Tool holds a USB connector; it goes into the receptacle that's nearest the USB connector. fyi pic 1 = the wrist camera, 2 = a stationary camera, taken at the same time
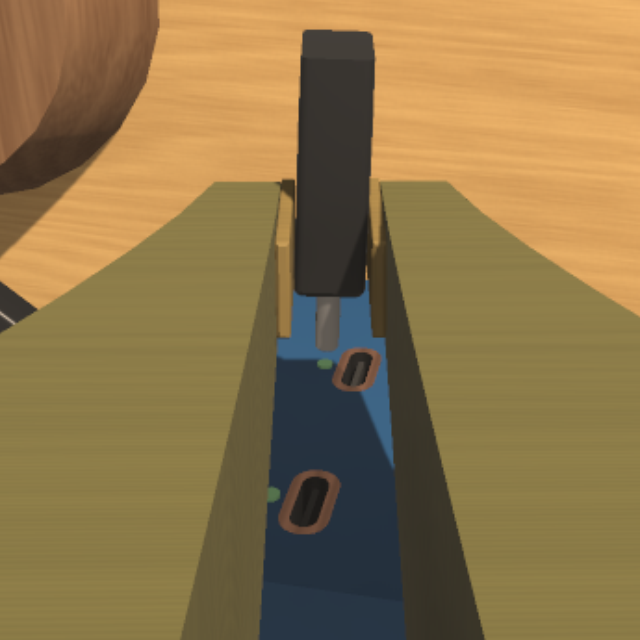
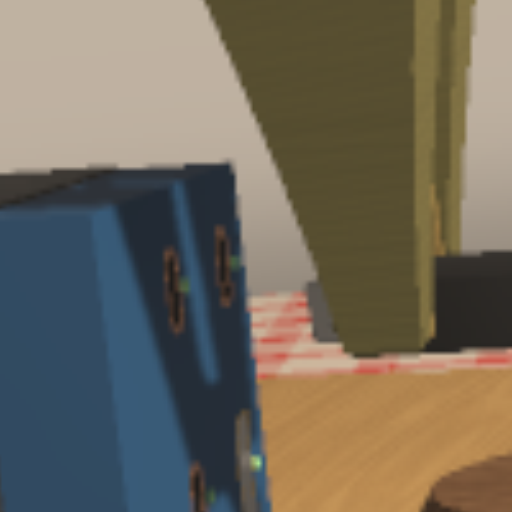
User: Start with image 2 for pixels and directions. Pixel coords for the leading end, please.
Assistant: (311, 312)

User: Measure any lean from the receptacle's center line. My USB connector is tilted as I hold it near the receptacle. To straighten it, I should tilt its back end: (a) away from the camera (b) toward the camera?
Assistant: a

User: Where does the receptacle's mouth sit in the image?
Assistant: (173, 290)

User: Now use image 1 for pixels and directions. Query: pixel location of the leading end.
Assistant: (326, 333)

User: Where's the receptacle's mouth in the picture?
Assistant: (309, 501)

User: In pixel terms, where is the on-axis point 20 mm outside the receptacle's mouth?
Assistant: (310, 335)

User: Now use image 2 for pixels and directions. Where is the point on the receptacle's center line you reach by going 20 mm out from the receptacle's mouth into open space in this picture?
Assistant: (321, 282)

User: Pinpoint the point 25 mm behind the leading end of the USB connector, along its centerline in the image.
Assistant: (501, 300)

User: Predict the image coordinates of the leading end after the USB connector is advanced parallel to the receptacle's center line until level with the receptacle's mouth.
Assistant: (174, 319)

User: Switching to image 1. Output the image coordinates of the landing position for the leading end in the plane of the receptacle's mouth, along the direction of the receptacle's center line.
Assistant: (325, 482)

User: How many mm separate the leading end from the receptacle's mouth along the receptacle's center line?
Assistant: 18.5 mm

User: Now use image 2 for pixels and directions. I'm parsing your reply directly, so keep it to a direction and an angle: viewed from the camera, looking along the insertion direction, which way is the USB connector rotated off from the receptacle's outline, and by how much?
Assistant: counterclockwise 11.8°

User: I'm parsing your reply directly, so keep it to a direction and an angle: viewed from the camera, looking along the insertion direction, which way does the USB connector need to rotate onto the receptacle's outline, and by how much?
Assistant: clockwise 11.8°

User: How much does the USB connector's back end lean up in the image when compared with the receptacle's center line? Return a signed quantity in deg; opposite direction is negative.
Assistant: 0.6

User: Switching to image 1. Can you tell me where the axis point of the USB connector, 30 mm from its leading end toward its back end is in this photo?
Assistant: (337, 66)

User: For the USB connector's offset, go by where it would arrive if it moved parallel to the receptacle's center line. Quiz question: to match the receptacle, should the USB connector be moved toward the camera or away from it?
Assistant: Toward it

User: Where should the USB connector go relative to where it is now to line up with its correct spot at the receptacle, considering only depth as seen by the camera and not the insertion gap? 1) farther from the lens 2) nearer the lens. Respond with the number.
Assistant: 2

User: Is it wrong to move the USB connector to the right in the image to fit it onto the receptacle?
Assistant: Yes

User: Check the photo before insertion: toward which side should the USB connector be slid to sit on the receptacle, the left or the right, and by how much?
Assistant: The left, 1.7 mm
